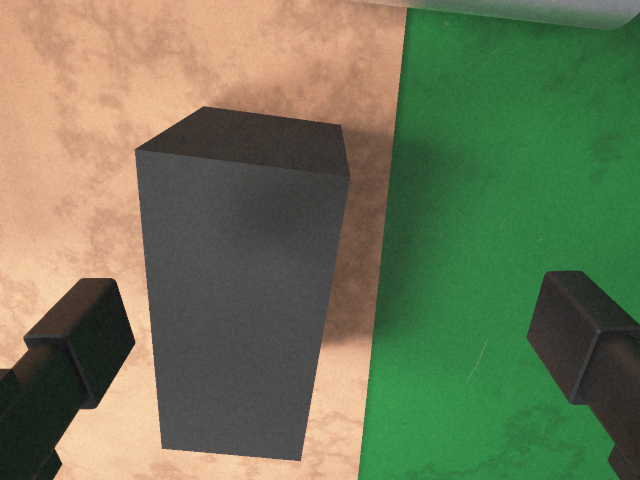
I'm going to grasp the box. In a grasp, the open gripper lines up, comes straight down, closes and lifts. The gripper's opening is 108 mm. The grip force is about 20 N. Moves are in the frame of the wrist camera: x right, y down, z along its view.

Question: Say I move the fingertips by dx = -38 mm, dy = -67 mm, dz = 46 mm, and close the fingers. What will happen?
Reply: It slips out as the fingers close.

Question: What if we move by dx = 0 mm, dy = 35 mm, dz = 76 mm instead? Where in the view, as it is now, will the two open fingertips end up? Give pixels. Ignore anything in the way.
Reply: (208, 358) and (443, 356)

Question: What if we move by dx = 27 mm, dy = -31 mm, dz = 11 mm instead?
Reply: (235, 199) and (605, 192)
